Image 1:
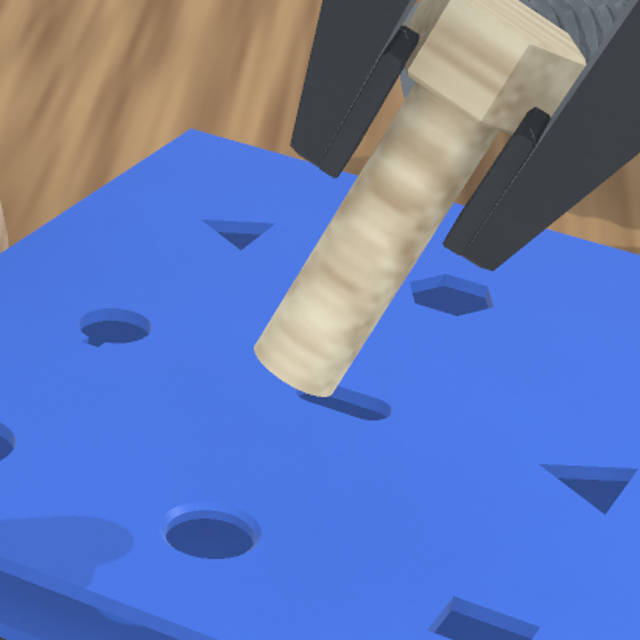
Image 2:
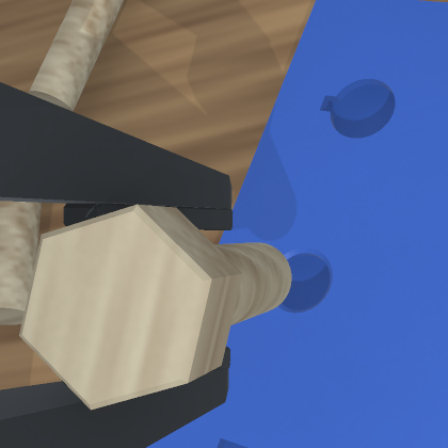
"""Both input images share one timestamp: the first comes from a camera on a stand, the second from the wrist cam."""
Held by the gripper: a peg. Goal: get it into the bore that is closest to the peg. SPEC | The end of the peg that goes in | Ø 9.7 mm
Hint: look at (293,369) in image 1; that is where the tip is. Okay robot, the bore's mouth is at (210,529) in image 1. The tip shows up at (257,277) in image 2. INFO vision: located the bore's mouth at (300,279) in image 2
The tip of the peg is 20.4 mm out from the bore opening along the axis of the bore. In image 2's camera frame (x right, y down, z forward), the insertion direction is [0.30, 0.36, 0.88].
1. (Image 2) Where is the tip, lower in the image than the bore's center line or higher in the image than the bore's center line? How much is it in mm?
Lower, 7.1 mm
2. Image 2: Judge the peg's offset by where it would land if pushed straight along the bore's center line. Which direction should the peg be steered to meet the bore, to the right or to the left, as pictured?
It should be steered to the left.
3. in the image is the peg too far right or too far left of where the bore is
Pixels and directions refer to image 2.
too far right
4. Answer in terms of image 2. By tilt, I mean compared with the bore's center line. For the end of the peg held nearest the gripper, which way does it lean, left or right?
right
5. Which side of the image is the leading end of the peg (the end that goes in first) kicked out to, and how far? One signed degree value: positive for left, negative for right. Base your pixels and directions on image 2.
8.2°
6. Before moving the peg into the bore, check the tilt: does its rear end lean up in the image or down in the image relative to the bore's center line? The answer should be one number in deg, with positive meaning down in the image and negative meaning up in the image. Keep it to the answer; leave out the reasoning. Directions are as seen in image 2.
23.6
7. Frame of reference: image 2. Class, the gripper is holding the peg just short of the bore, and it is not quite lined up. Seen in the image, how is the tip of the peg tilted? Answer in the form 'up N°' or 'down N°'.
up 23.6°
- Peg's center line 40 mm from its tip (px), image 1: (495,45)
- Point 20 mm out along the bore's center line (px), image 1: (224,372)
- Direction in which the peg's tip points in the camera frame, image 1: [-0.48, 0.78, 0.39]
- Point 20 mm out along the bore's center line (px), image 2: (247,233)
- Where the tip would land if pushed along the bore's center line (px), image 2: (311,320)
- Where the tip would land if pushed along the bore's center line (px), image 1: (276,528)
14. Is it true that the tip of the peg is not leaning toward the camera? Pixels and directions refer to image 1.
No
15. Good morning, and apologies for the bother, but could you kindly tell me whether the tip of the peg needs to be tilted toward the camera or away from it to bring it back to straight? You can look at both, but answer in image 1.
Away
